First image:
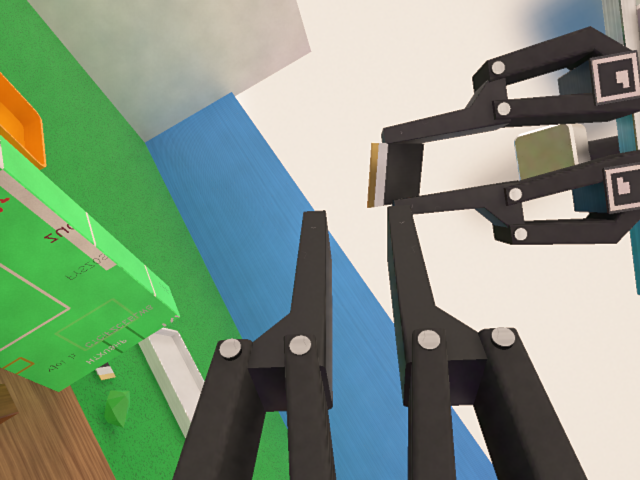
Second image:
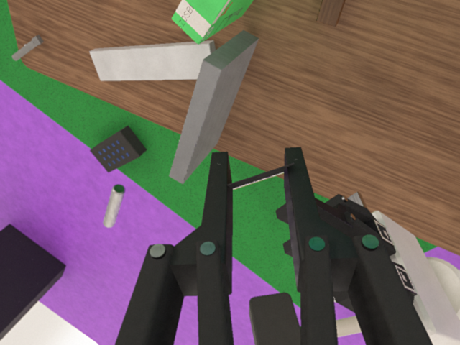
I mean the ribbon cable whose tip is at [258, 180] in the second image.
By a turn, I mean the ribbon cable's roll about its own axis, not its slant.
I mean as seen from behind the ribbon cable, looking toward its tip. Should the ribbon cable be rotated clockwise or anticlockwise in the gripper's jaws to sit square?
clockwise
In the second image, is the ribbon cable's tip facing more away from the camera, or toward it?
away
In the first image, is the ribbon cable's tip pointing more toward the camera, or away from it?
toward
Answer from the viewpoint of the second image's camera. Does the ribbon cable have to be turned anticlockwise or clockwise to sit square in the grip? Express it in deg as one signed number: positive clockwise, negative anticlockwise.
15.1
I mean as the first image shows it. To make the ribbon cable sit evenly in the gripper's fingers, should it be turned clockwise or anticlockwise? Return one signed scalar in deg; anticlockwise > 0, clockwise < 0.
15.1
